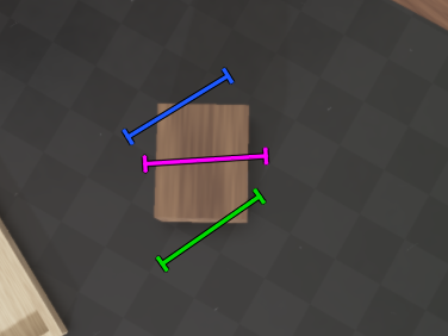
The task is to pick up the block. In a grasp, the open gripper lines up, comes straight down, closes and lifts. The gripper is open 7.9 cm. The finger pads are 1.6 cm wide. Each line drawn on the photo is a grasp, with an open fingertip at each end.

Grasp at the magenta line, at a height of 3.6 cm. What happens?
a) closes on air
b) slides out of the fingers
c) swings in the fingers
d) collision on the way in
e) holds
e
